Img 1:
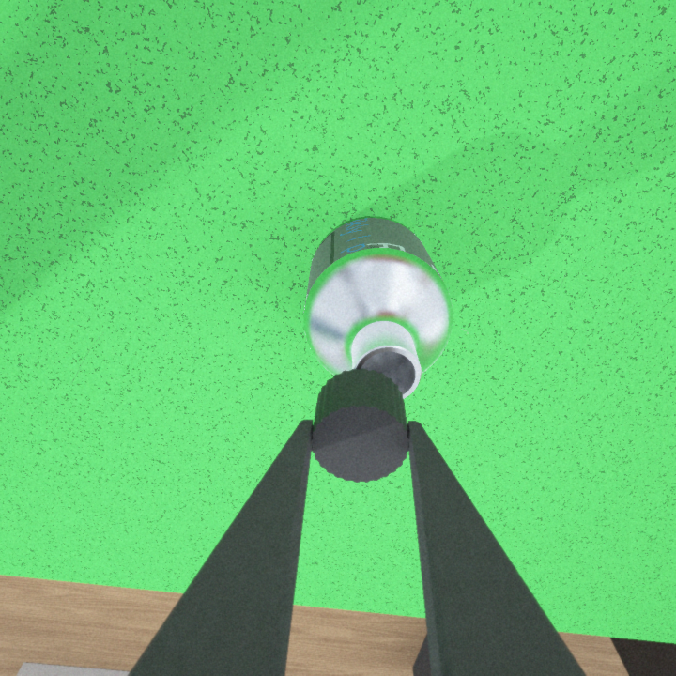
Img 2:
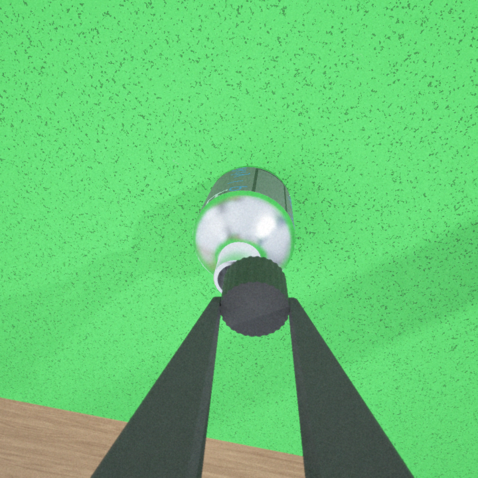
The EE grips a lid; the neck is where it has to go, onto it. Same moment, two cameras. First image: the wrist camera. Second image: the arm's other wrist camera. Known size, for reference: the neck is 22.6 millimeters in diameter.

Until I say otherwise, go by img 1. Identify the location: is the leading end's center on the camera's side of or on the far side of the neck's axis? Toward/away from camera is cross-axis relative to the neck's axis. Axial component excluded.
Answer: far side
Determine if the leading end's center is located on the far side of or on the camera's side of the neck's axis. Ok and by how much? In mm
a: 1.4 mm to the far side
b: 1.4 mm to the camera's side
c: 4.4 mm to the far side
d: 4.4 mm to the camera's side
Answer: c
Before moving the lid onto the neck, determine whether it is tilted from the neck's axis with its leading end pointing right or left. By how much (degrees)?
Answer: right, 2.7 degrees
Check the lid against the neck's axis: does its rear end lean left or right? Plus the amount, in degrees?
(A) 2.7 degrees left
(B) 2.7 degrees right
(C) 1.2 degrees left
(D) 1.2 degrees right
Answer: A
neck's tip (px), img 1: (387, 376)
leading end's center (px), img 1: (360, 405)
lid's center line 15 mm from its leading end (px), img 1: (360, 436)
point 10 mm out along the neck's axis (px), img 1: (390, 393)
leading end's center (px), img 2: (254, 282)
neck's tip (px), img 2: (236, 280)
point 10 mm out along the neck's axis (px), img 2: (234, 293)
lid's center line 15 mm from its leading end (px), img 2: (254, 303)
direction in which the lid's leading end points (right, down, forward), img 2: [0.05, -0.46, 0.89]
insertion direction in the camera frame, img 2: [0.09, -0.46, 0.88]
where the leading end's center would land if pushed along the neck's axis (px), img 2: (255, 272)
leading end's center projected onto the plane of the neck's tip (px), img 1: (359, 390)
